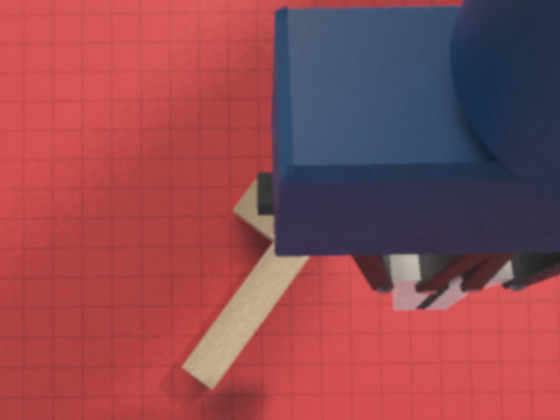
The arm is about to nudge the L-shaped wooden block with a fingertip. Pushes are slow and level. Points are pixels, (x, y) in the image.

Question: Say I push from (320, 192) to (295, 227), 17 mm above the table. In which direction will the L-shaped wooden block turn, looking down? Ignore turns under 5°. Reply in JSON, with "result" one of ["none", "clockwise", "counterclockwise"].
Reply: {"result": "none"}
